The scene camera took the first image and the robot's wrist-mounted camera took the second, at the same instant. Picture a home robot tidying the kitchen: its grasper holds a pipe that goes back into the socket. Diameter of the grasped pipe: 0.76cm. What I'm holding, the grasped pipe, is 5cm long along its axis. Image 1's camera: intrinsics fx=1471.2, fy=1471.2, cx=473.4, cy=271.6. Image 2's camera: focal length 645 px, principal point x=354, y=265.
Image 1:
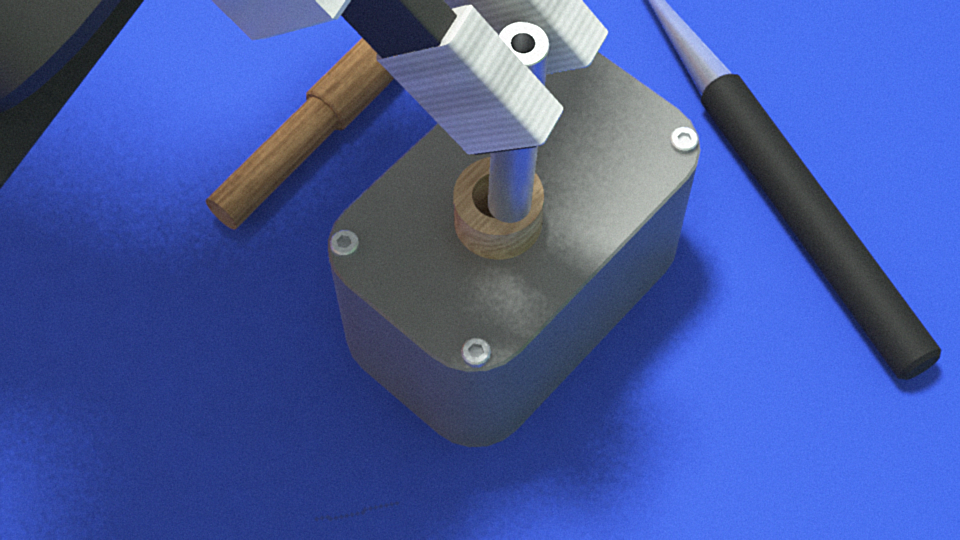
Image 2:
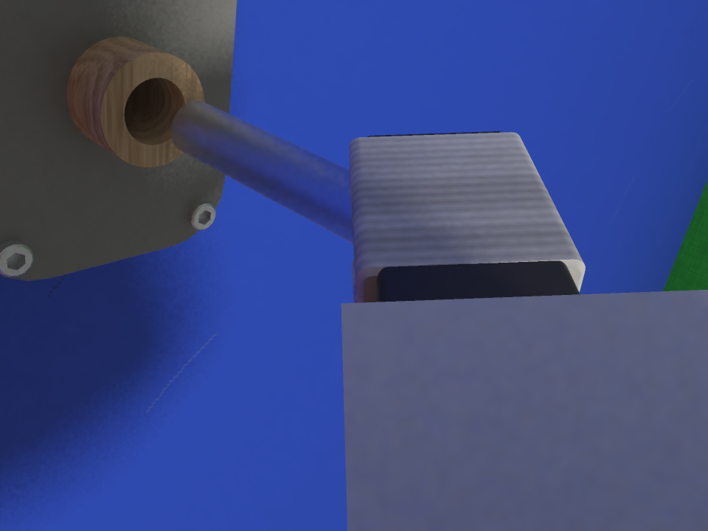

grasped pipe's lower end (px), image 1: x=509, y=203
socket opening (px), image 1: x=498, y=195
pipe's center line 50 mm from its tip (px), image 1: x=522, y=44
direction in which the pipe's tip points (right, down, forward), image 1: [-0.02, 0.42, 0.91]
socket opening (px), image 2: x=155, y=112
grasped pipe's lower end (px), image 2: x=193, y=127
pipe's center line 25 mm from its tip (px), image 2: x=321, y=191
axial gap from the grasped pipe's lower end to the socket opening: 0.4 cm
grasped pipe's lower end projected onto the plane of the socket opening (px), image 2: x=179, y=120
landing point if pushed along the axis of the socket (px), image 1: x=509, y=213
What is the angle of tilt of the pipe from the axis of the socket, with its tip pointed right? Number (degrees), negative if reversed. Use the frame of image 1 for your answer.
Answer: -2
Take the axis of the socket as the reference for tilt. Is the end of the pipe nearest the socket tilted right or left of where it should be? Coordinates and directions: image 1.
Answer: left
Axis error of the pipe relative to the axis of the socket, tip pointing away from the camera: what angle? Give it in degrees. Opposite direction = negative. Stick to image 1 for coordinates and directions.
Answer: 2
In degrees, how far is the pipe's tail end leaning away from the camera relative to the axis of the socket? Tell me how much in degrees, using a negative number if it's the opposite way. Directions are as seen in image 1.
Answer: -2
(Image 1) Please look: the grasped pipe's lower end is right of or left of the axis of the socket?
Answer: right
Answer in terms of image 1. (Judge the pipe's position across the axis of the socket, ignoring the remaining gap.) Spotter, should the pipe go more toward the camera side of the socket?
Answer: No
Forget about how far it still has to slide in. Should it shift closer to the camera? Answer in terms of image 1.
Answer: No
